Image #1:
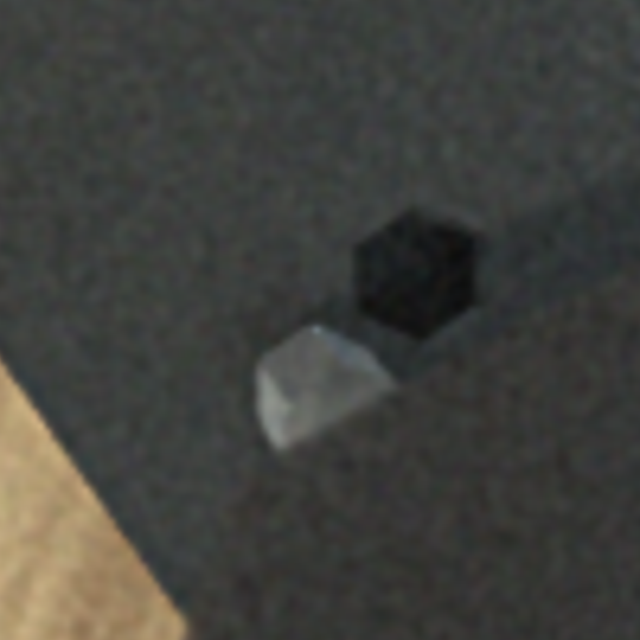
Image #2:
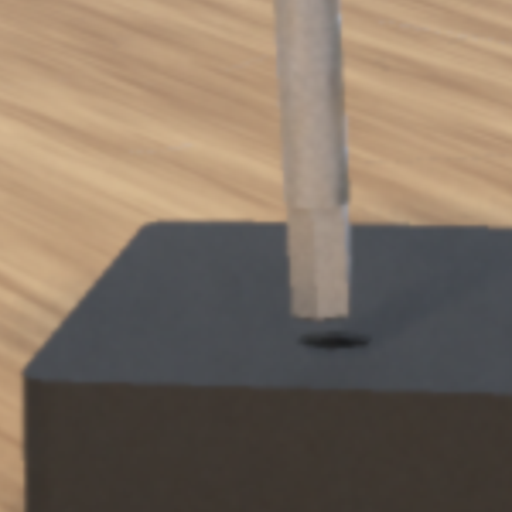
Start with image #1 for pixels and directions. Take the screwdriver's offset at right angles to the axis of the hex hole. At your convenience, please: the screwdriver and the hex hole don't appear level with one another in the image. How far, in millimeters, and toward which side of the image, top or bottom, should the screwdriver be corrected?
Toward the top, 3.5 mm

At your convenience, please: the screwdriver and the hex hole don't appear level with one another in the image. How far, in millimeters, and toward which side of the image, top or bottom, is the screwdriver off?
Toward the bottom, 3.5 mm

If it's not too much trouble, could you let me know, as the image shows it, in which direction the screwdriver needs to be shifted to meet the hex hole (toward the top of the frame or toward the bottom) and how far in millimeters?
Toward the top of the frame, 3.5 mm

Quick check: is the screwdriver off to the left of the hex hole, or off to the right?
It's off to the left.

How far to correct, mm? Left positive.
-5.8 mm
